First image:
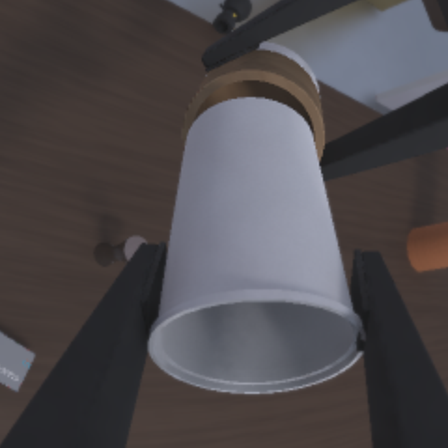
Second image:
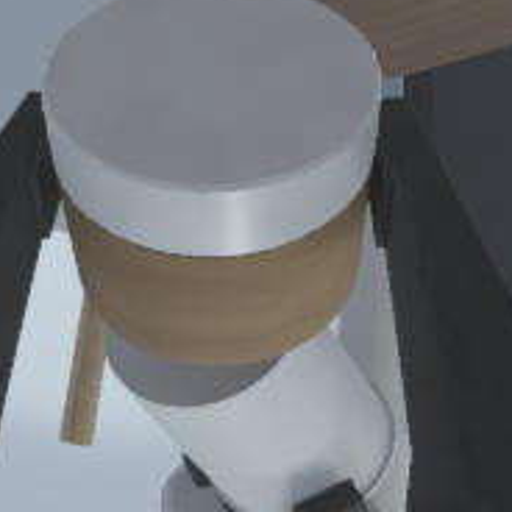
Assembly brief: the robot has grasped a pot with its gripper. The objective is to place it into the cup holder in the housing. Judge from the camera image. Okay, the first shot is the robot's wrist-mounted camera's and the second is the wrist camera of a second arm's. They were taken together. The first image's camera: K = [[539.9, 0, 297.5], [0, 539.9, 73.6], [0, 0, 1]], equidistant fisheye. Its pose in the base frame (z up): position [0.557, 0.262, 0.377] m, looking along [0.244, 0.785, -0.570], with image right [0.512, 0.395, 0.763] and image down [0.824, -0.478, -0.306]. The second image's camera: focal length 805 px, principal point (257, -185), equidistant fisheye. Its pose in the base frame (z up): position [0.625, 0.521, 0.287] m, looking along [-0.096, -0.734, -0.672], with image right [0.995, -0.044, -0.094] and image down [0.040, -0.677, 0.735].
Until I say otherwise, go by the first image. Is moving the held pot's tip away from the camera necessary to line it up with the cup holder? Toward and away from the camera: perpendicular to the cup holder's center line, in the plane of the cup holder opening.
Yes
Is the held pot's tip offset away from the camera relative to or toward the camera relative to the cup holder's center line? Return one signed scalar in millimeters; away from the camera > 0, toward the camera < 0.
-4
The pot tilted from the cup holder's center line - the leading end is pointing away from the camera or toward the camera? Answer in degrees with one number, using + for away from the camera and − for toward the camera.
-16.7
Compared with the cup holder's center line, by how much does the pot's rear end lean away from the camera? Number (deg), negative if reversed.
16.7
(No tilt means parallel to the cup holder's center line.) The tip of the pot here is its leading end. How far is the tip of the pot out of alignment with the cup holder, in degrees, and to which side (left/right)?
8.2 degrees, left
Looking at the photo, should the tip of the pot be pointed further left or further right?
It should be pointed further right.
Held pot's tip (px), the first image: (249, 148)
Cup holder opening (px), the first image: (252, 139)
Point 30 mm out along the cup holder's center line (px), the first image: (244, 182)
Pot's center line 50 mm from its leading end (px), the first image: (254, 292)
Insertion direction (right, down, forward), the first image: [0.00, -0.28, 0.96]
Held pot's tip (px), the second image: (199, 317)
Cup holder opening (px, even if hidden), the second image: (217, 252)
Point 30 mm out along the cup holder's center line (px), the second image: (222, 344)
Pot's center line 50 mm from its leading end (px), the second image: (280, 419)
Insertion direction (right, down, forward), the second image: [0.00, -0.94, -0.34]
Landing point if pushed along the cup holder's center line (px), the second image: (195, 262)
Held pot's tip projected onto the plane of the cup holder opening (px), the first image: (254, 127)
